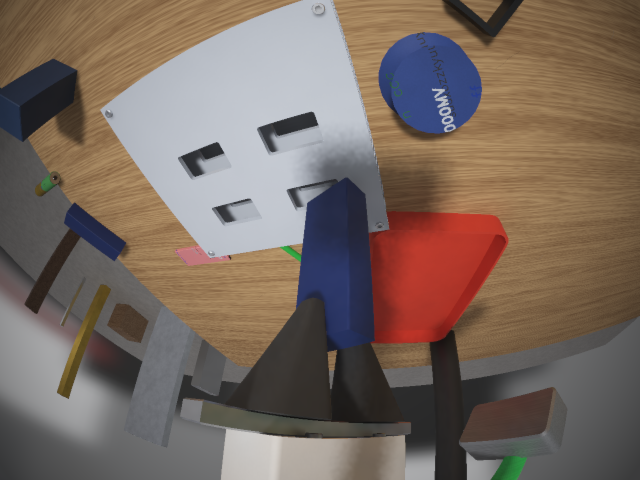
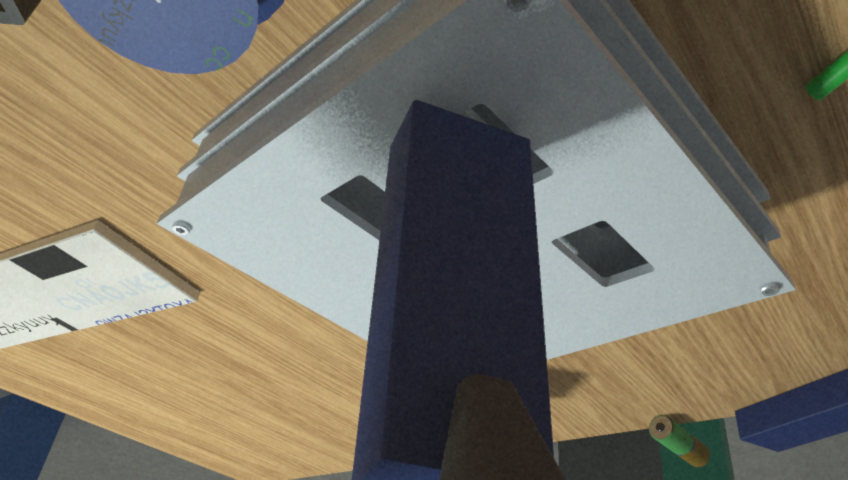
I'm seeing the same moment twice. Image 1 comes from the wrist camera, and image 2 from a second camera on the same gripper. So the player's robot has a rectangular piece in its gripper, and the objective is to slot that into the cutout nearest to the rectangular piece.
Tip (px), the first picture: (335, 199)
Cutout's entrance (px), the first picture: (315, 196)
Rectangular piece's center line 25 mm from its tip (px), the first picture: (335, 234)
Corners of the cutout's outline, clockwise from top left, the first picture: (285, 189), (336, 178), (344, 202), (296, 211)
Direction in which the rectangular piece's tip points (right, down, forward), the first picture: [0.05, -0.78, 0.62]
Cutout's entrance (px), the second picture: (492, 154)
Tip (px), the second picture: (459, 144)
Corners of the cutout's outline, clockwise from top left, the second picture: (425, 135), (481, 101), (556, 173), (500, 199)
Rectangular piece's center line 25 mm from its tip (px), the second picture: (457, 228)
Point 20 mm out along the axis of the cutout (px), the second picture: (488, 219)
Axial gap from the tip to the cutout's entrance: 6 mm
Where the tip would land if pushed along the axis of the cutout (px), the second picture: (461, 126)
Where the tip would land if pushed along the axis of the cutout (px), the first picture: (336, 192)
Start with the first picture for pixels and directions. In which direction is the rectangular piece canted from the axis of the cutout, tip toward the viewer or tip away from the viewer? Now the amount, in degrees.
3° toward
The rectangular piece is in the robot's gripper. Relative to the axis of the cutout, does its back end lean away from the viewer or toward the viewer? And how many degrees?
3° away
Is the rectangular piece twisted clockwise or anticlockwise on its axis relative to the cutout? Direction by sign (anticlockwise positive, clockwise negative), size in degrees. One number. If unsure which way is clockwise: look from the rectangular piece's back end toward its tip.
26
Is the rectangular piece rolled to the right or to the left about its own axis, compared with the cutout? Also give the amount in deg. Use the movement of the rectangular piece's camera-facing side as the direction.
26° left
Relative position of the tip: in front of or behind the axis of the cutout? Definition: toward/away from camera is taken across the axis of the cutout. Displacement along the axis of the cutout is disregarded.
In front
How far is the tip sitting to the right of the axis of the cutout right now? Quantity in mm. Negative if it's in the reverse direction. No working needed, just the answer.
11
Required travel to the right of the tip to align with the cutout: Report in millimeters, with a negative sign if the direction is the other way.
-11
